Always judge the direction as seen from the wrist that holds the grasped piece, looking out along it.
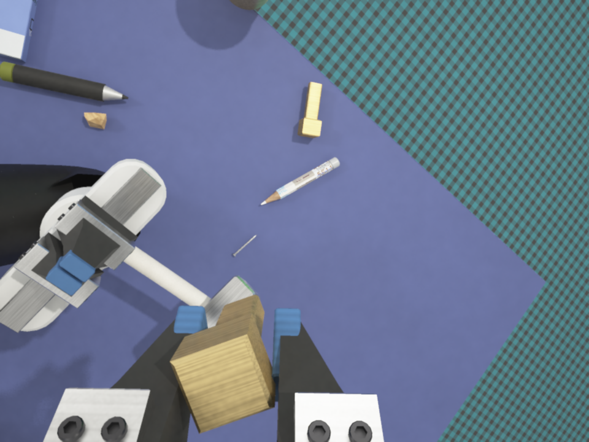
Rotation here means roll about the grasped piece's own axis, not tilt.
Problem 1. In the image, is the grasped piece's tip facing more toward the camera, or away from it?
away

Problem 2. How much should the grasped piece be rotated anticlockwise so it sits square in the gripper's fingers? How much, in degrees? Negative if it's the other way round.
-21.5
